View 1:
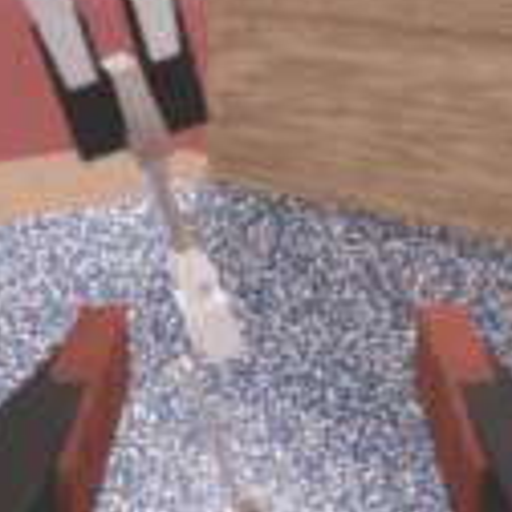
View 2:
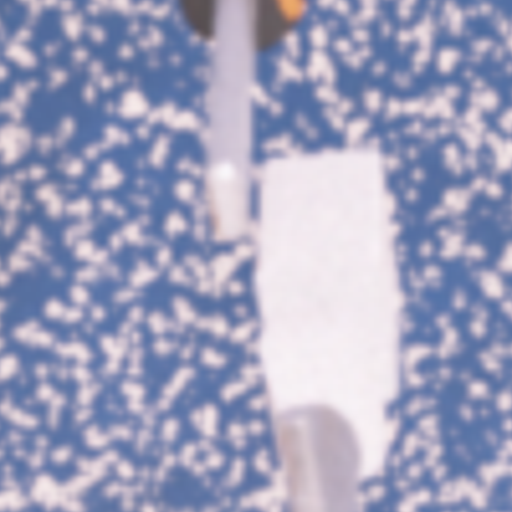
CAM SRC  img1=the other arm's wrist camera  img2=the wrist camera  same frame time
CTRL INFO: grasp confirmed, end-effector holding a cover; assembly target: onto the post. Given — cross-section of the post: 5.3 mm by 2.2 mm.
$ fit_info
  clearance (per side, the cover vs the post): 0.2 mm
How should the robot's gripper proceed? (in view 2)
Swing the cover's rear end 8° nearer to the camera, pivoting on its leading end. Move the cover 7 mm to the left. Then slide it straight on.
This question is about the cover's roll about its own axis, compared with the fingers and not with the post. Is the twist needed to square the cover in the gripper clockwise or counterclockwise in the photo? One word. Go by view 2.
clockwise
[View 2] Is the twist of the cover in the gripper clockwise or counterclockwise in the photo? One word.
counterclockwise
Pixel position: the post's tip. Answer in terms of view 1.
(186, 361)
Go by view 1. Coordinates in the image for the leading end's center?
(218, 346)
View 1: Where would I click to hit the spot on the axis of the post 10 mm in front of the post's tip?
(170, 317)
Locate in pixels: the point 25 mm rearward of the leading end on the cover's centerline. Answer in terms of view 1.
(180, 239)
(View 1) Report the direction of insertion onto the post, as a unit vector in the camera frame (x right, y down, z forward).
[0.26, 0.84, 0.47]
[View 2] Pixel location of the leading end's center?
(331, 223)
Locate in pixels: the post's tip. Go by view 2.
(225, 207)
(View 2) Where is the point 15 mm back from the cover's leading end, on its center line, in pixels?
(326, 362)
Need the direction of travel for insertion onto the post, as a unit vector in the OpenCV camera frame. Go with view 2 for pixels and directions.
[-0.01, -0.60, 0.80]
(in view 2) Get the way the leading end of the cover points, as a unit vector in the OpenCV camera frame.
[0.02, -0.71, 0.71]
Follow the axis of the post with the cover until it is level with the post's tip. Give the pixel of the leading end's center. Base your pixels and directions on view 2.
(331, 216)
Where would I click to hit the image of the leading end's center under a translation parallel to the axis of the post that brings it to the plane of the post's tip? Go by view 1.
(219, 350)
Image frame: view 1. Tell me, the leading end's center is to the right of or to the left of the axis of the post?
Right
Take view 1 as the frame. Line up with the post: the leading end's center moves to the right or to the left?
Left
